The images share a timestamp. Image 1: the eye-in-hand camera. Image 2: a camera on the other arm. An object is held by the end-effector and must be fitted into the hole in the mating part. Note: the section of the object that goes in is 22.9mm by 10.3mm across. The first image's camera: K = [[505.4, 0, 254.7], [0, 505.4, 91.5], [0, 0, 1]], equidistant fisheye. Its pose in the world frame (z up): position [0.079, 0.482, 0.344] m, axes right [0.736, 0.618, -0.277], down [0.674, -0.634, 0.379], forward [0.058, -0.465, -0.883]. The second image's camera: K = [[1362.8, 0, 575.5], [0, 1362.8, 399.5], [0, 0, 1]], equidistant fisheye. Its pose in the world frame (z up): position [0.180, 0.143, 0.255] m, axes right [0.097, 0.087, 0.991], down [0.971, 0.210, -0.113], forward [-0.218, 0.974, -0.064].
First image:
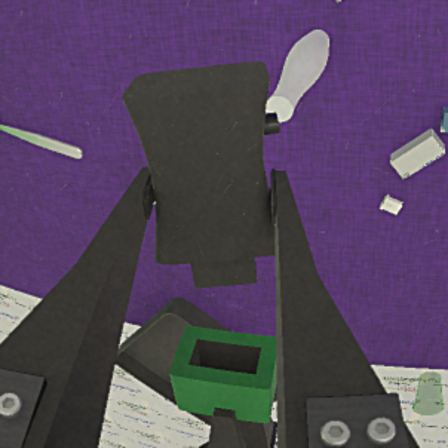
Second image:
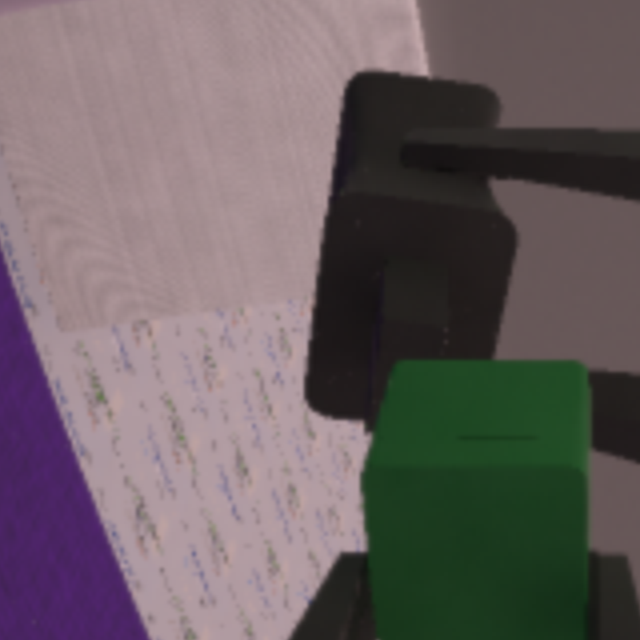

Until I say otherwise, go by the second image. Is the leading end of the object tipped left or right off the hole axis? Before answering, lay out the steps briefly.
Leading end at [405, 381]
50 mm back along its center line: [408, 236]
If it were straight, that would be at [439, 261]
The difference has a component of 35.5 px left
At about 5.28 px/mm, that's 35.5 / 5.28 = 6.7 mm
Its tail end leans asin(6.7 / 50) = 8° that way, so its leading end points right
=> Right
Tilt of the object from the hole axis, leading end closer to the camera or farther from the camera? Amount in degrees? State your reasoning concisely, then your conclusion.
Leading end at [405, 381]
50 mm back along its center line: [408, 236]
If it were straight, that would be at [439, 261]
The difference has a component of 19.5 px closer to the camera
At about 4.88 px/mm, that's 19.5 / 4.88 = 4.0 mm
Its tail end leans asin(4.0 / 50) = 5° that way, so its leading end points farther from the camera
=> Farther, 5°
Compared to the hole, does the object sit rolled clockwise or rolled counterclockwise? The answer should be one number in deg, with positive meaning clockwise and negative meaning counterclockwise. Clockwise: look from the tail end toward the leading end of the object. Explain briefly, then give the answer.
Across its leading end, its midline runs from [374, 378] to [436, 385]
Matched to the hole, that would run from [374, 383] to [436, 379]
So it's rolled about 12° counterclockwise
=> -12
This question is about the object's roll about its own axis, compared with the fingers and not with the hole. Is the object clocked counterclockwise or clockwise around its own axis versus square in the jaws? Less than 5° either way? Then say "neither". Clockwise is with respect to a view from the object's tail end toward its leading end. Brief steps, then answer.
Across its leading end, its midline runs from [374, 378] to [436, 385]
Square in the fingers, that would run from [374, 379] to [436, 383]
So it's rolled about 3° counterclockwise
=> neither
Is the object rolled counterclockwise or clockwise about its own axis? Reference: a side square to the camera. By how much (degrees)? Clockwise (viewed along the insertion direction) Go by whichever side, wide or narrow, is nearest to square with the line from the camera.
Counterclockwise, 7°
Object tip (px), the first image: [226, 278]
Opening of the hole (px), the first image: [225, 356]
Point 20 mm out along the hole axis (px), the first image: [222, 324]
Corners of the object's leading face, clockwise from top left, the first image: [198, 272], [254, 267], [255, 283], [196, 288]
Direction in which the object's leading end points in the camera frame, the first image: [0.10, 0.95, 0.28]
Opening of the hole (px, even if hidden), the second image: [494, 486]
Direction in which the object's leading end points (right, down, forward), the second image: [0.10, 0.56, -0.82]
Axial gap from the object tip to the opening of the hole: 28.6 mm
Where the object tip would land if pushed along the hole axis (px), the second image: [379, 475]
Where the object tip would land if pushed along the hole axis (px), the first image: [229, 325]
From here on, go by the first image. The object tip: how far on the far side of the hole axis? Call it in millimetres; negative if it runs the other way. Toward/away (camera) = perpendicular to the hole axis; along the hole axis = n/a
15.8
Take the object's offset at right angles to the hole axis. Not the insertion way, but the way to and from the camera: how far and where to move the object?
15.8 mm closer to the camera
